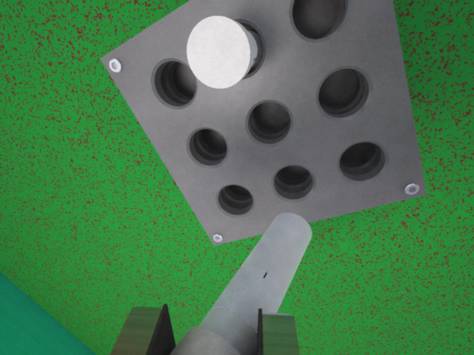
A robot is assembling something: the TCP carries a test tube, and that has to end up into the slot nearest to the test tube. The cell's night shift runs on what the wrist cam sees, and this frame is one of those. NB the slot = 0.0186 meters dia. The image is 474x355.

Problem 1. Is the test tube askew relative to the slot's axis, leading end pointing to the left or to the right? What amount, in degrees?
20° right
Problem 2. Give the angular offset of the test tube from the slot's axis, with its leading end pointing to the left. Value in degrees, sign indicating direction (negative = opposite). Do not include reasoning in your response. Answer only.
-20
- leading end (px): (292, 228)
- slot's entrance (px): (293, 184)
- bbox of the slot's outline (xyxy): [273, 166, 313, 200]
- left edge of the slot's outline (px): (273, 184)
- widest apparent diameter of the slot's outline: 40 px
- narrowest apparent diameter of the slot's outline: 34 px
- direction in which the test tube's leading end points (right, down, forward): [0.50, -0.43, 0.75]
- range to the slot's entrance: 12.4 cm
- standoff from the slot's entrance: 30.6 mm
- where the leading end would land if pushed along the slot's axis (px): (292, 187)
